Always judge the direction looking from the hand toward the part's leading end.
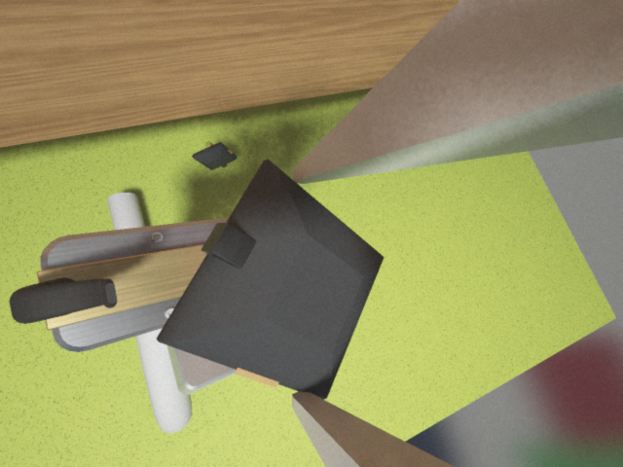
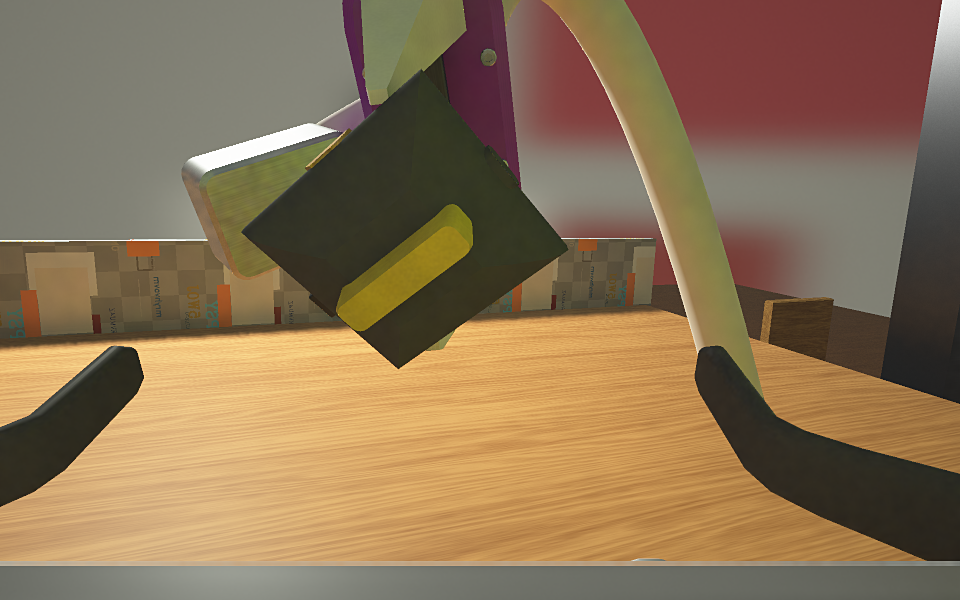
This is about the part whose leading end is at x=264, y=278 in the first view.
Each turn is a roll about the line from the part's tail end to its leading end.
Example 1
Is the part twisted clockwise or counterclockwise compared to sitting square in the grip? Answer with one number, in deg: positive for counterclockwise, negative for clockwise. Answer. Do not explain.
-32
